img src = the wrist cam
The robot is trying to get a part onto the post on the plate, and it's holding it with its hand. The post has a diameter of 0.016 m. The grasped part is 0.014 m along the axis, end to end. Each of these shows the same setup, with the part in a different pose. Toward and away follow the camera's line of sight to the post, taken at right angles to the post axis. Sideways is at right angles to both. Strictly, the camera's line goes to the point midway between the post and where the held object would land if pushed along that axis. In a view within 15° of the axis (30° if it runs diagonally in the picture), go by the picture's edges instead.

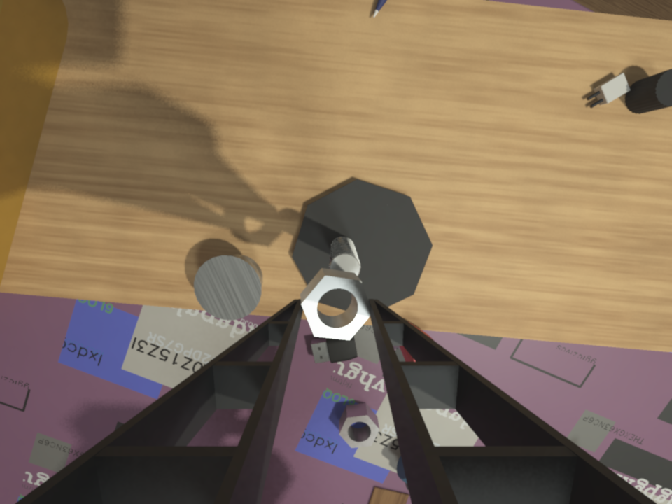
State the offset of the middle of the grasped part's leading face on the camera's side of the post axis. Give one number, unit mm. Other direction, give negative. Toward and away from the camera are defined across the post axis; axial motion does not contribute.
-8.5
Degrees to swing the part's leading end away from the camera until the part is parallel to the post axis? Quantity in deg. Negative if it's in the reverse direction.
-1
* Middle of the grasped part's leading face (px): (333, 298)
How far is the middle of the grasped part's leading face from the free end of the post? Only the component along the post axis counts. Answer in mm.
Can't tell exactly when looking along the axis: probably 13 to 30 mm. A side view would help.

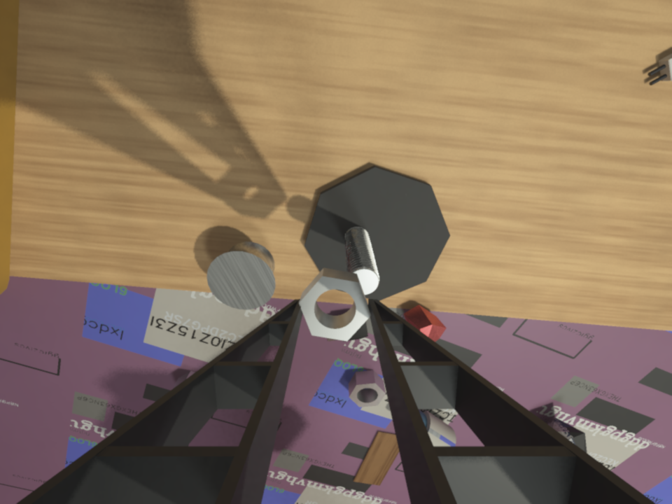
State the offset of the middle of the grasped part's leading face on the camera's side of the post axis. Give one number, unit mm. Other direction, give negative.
1.9
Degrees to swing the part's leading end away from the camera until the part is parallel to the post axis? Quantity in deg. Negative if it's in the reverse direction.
-14
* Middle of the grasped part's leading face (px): (335, 297)
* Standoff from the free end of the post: 14.5 mm

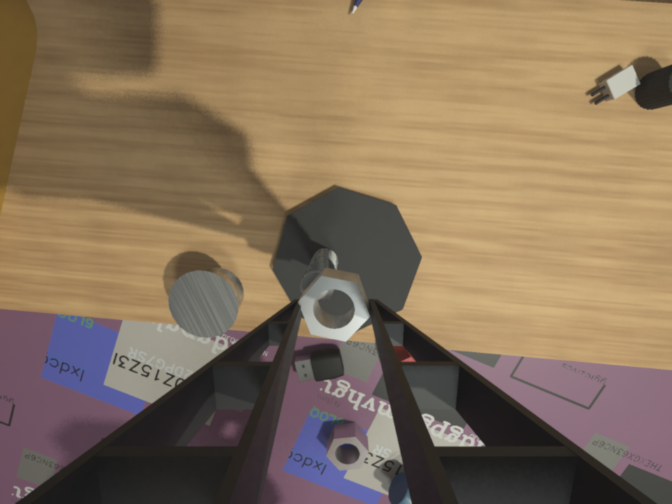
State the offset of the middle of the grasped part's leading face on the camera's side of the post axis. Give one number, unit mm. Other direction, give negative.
-1.3
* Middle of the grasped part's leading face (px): (336, 297)
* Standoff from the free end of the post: 4.5 mm

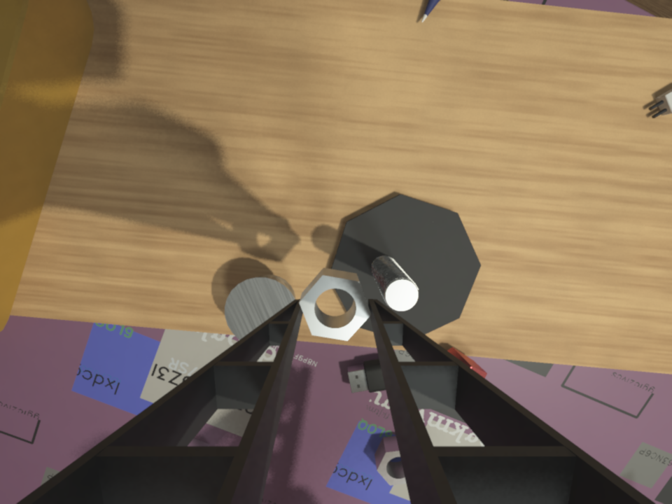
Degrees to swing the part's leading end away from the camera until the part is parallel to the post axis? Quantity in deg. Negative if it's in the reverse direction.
0
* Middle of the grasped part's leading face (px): (334, 298)
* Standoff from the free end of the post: 0.4 mm

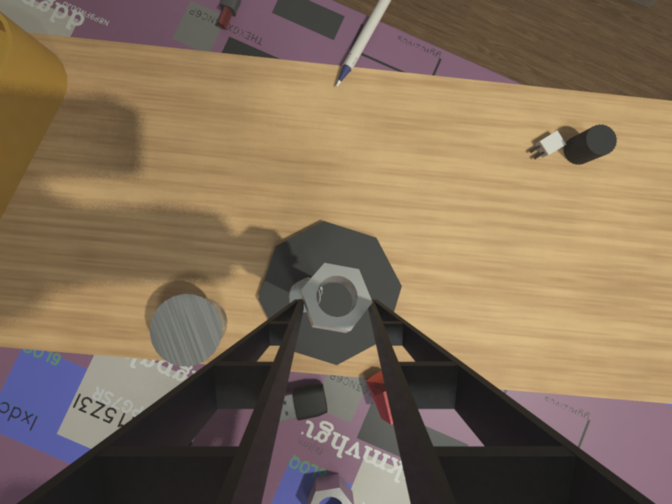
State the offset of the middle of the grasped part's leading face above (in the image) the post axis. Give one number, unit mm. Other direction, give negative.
-0.8
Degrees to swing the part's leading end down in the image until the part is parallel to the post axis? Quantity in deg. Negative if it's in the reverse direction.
-15
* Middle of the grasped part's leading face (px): (333, 301)
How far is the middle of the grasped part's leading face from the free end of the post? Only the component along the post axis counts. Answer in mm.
Can't tell exactly when looking along the axis: probably 6 to 22 mm. A side view would help.

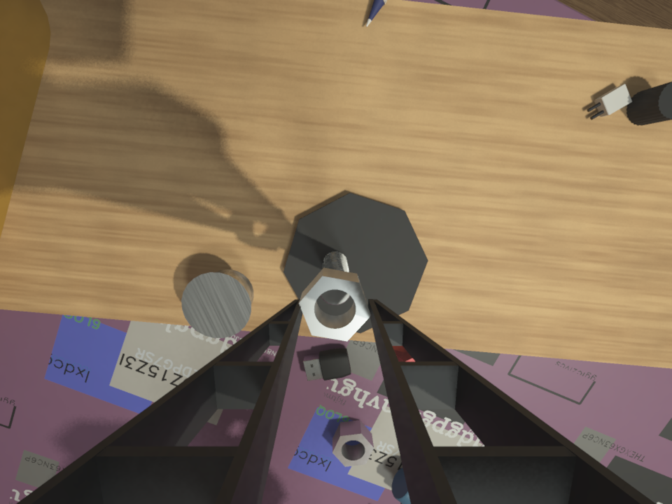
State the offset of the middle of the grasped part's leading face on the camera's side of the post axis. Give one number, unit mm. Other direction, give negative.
0.0
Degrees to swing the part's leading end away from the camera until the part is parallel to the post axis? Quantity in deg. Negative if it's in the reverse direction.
0
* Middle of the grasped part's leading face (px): (335, 297)
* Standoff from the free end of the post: 10.7 mm

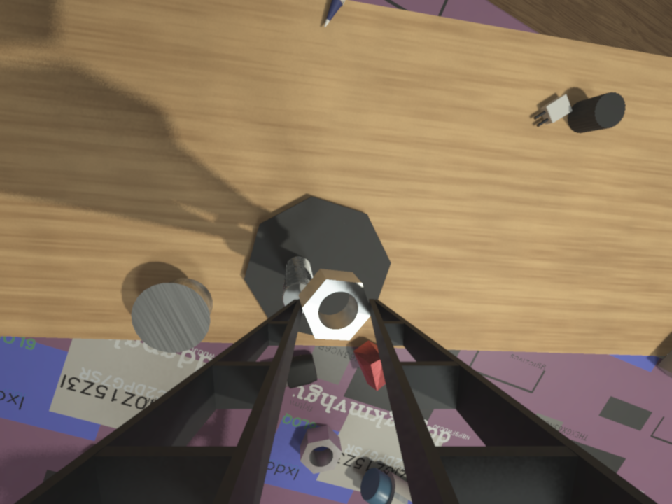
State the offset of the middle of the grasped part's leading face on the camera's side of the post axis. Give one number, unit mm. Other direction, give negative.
0.8
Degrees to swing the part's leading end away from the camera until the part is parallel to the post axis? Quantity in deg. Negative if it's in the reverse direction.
5
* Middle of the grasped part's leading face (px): (331, 297)
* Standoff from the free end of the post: 7.5 mm

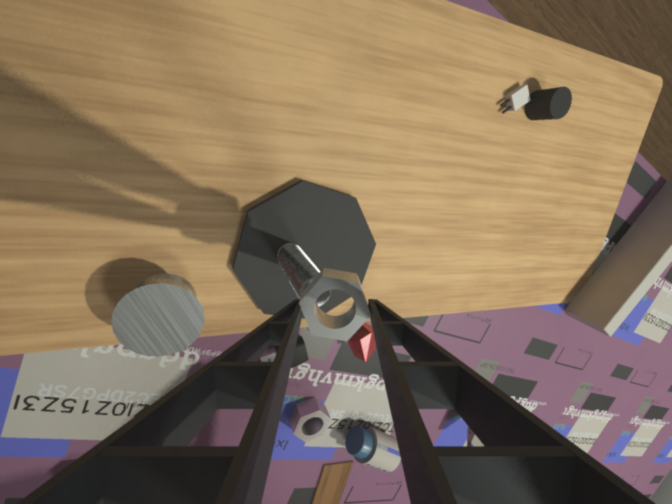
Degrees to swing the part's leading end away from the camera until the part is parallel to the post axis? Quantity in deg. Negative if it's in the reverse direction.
-18
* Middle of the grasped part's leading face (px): (335, 297)
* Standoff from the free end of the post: 9.1 mm
